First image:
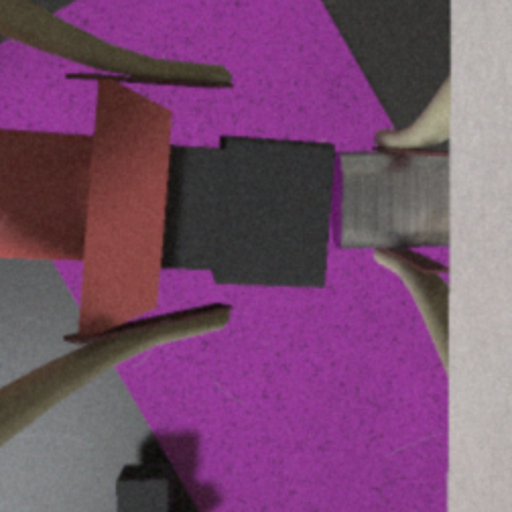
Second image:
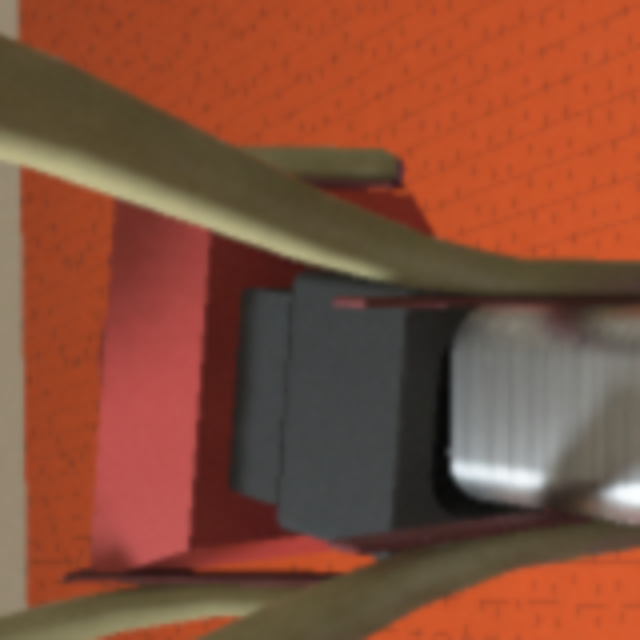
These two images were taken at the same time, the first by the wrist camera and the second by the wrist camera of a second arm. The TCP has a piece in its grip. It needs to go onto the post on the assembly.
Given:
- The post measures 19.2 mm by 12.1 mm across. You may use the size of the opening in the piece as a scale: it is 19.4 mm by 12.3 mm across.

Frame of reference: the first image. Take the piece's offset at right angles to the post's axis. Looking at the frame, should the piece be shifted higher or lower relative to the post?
Higher
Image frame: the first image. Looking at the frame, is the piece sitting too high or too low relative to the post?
Too low
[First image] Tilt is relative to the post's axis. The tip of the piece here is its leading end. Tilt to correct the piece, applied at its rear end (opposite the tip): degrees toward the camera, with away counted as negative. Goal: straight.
-2°
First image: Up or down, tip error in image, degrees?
Down 4°
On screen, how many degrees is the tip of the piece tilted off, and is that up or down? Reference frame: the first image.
4°, down
